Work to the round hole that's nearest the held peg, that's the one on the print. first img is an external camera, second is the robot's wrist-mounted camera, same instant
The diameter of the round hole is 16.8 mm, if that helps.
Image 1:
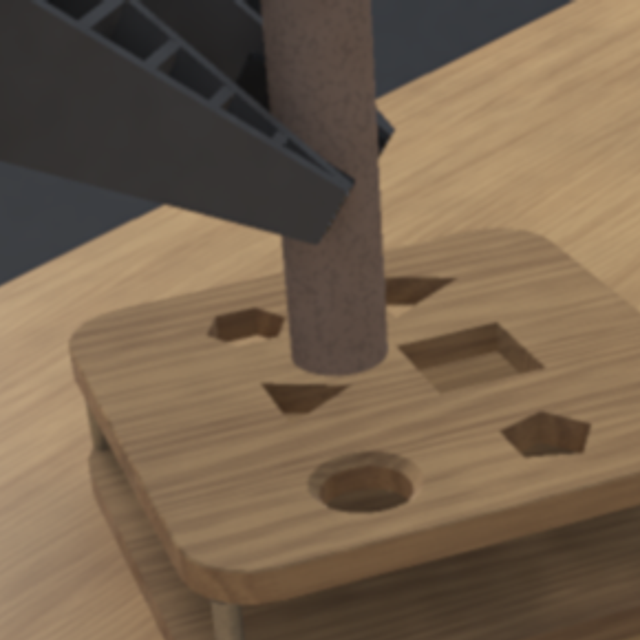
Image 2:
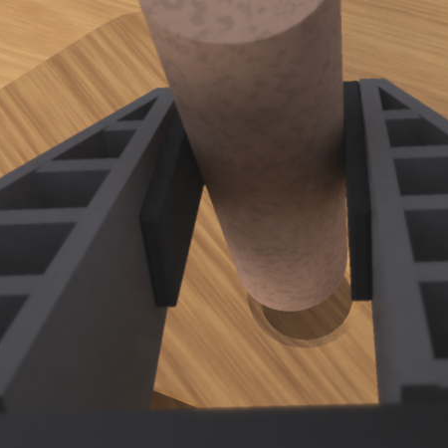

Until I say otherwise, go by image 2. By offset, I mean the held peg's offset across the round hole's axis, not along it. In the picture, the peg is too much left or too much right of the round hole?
Too much left
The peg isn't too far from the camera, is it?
No, it isn't.
